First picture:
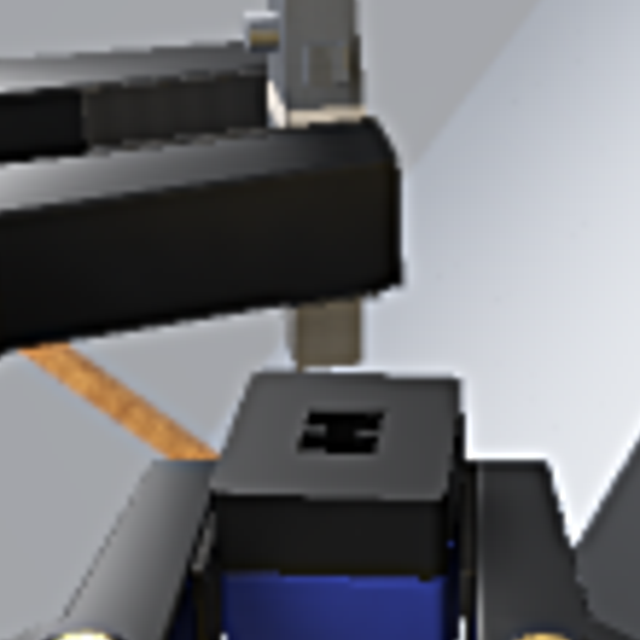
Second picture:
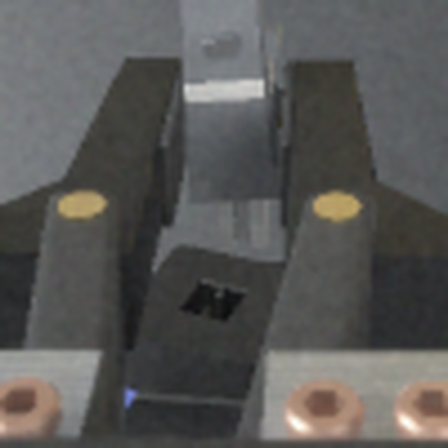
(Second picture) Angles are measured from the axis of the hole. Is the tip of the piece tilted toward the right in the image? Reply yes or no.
yes
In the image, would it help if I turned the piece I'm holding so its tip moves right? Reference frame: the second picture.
No
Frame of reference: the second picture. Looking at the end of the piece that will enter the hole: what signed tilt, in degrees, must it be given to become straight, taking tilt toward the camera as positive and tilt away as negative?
-2°
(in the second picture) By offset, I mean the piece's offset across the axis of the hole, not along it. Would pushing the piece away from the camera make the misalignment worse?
No
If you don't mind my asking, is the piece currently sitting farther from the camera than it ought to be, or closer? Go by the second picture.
closer
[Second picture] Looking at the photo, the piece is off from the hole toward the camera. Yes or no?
Yes
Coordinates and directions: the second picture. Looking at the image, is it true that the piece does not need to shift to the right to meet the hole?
Yes
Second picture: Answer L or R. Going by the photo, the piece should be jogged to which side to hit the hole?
L
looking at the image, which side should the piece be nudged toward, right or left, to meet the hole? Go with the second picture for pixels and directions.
left
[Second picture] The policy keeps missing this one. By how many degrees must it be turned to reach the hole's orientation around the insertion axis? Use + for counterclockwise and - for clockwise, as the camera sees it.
-20°
